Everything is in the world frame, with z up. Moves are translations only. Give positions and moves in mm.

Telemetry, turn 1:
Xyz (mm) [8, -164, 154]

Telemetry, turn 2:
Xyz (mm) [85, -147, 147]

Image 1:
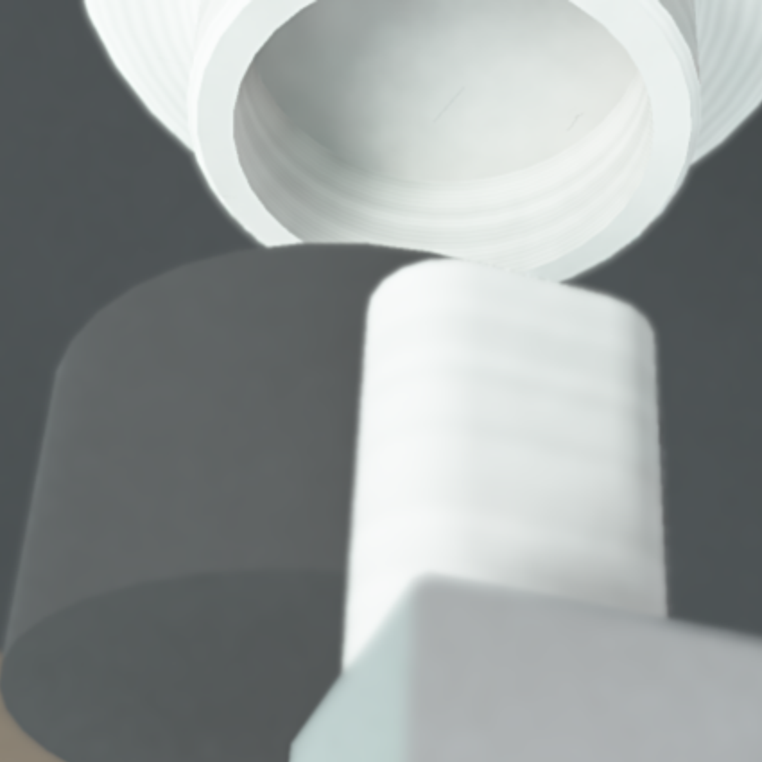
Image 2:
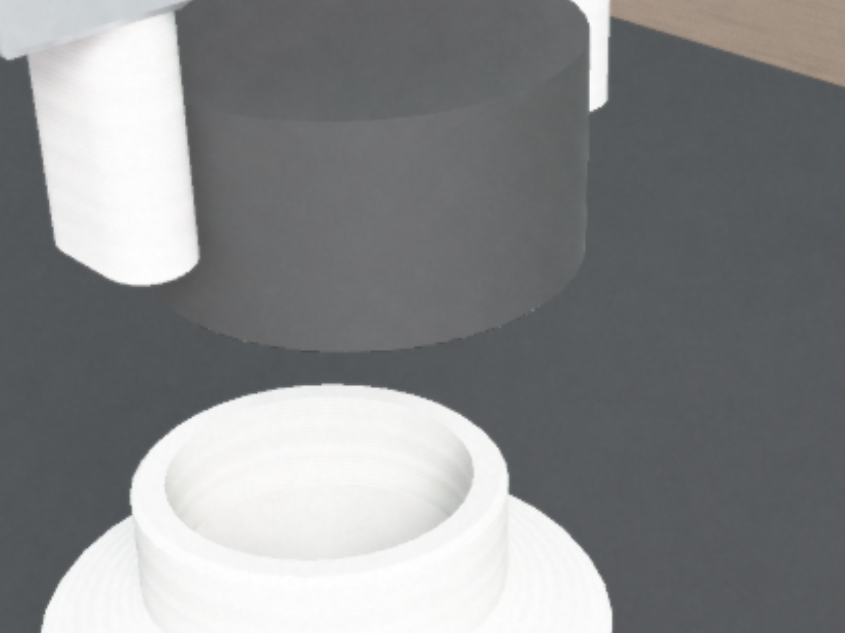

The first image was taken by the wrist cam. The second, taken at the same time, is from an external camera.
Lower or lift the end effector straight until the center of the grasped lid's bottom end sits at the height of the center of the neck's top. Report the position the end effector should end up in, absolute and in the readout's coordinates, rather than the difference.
[85, -147, 116]
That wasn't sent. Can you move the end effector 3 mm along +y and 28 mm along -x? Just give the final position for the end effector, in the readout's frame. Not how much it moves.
[57, -144, 147]
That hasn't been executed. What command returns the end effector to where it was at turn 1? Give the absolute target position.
[8, -164, 154]
